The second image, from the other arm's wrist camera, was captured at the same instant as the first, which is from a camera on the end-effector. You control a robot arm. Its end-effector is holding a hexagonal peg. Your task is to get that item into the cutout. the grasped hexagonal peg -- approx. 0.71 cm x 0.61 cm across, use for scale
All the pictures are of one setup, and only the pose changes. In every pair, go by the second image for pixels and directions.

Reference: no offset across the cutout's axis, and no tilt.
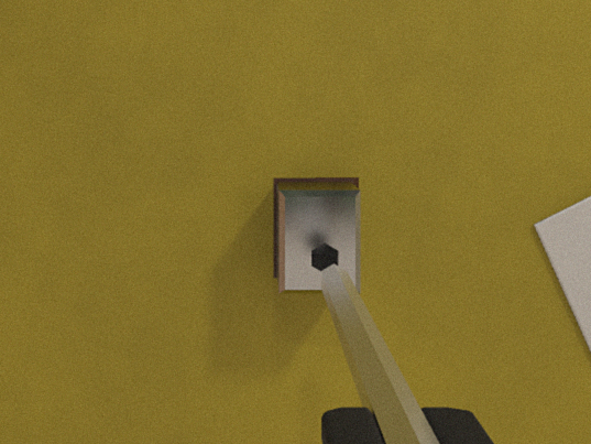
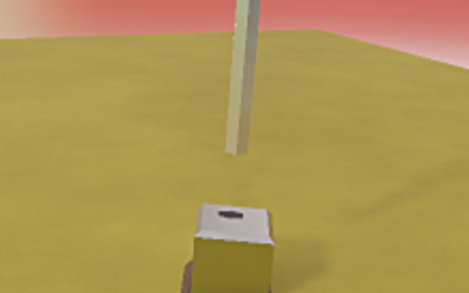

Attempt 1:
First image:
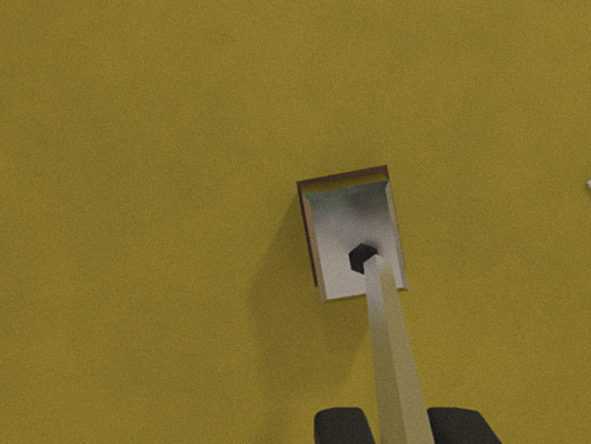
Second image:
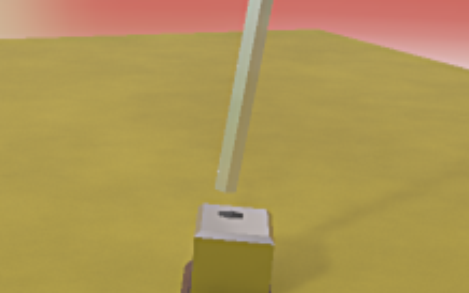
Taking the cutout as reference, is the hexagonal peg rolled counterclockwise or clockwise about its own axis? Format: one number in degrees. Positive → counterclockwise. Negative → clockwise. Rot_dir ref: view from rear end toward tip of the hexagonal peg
-1

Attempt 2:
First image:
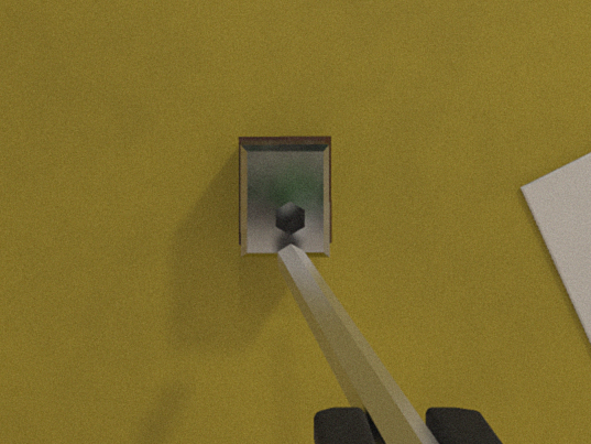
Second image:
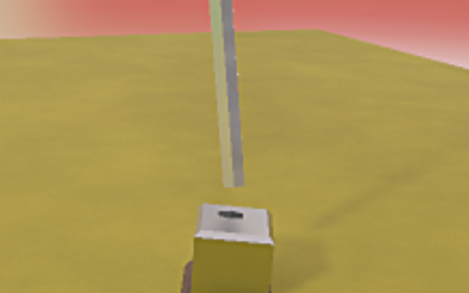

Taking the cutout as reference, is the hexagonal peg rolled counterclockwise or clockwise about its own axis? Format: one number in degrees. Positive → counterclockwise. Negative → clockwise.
0
